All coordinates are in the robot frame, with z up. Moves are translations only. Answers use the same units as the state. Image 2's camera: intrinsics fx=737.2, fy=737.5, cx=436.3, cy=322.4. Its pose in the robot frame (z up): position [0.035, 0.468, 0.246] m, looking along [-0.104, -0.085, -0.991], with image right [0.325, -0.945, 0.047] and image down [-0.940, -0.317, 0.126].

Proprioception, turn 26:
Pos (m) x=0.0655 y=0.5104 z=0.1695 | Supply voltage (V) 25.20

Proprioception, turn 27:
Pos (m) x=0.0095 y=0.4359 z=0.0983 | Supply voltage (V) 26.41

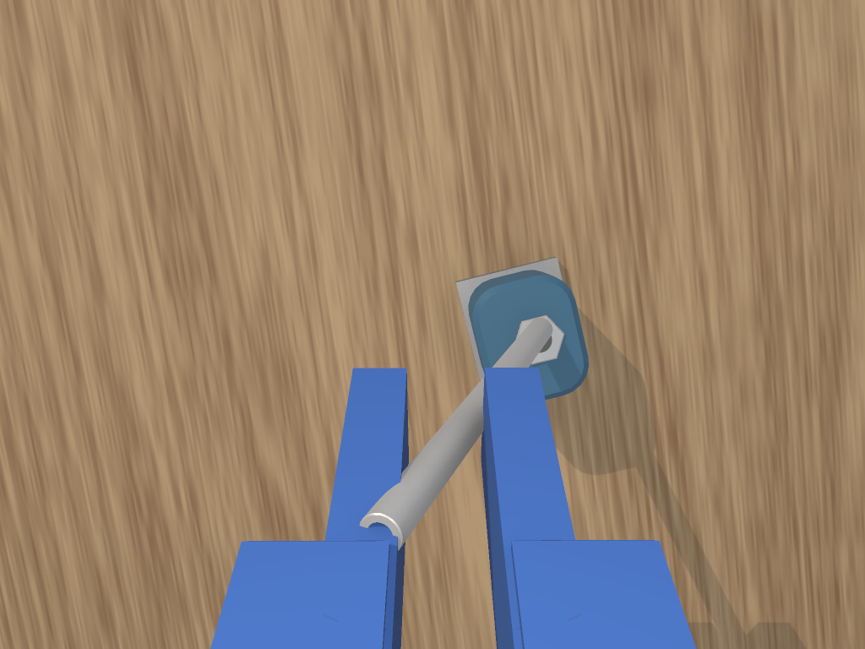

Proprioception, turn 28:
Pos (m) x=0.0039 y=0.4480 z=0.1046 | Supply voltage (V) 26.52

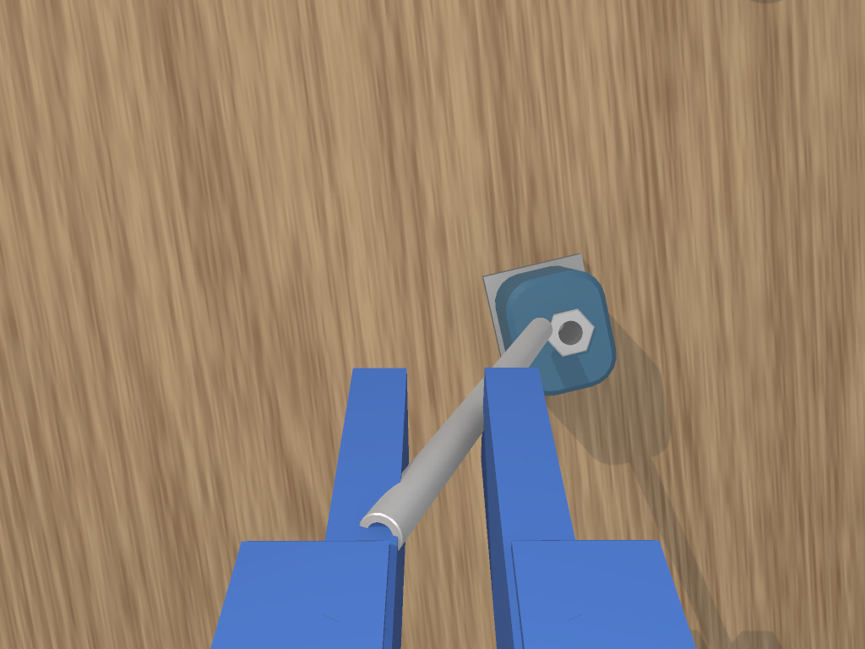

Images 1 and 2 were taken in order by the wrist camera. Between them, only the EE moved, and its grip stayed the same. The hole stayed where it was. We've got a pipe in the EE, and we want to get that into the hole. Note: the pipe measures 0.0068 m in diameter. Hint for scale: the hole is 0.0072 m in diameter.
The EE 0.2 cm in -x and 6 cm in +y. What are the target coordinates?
x=0.0019 y=0.5080 z=0.1046
